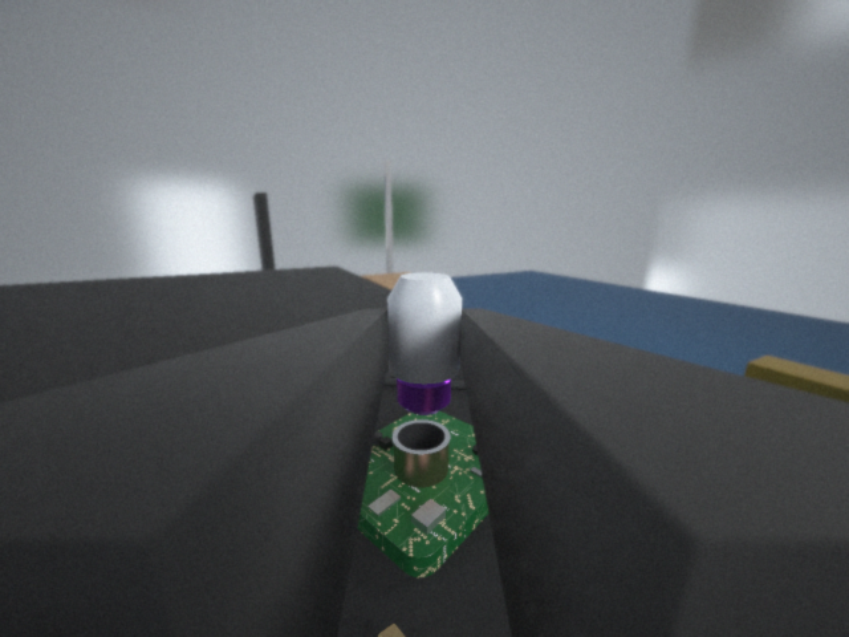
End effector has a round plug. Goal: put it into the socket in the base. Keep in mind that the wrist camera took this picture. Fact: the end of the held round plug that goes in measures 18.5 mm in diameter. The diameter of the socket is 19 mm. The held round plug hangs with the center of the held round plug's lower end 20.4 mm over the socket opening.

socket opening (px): [421, 435]
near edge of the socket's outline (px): [421, 450]
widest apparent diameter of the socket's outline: 48 px
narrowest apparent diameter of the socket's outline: 28 px
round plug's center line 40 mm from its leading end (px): [424, 292]
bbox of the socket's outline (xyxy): [397, 422, 445, 450]
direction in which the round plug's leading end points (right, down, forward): [-0.01, 0.96, 0.27]
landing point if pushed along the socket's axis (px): [423, 455]
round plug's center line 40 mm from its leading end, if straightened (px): [423, 292]
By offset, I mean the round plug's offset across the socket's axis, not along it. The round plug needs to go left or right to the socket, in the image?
Left
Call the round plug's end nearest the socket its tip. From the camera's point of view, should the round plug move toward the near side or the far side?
Toward the far side.
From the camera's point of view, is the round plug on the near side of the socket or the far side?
The near side.
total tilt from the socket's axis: 1°
